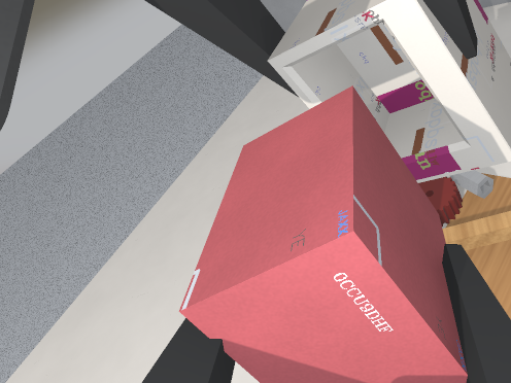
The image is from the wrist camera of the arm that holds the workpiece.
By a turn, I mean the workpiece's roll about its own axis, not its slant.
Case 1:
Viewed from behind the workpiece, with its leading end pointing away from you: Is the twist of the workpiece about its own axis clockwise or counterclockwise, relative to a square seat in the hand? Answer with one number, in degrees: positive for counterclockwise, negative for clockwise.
32
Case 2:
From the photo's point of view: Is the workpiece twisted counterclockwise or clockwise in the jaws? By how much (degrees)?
counterclockwise, 32 degrees
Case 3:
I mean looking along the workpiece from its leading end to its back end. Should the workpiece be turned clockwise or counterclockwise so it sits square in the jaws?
counterclockwise
